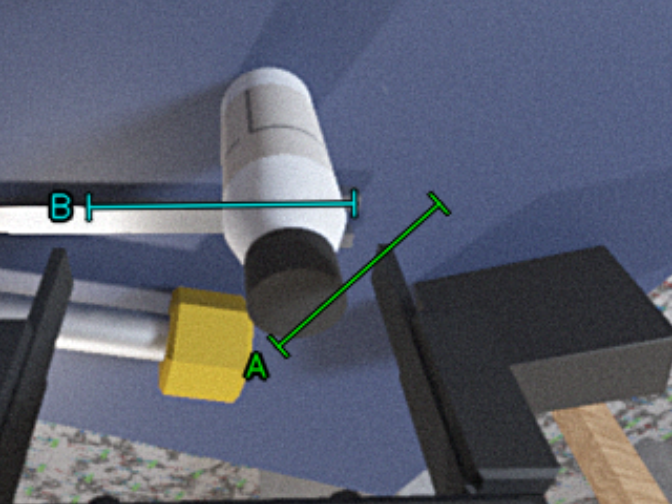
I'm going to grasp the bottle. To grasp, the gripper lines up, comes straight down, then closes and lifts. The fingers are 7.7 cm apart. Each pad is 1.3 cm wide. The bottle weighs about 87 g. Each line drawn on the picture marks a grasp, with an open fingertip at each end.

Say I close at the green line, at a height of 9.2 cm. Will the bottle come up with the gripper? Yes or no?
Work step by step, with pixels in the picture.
Open fingertips: (278, 346) and (439, 203)
Way in: clear.
Between the pads: nothing. They close 0.4 cm to the side of it.
Answer: No
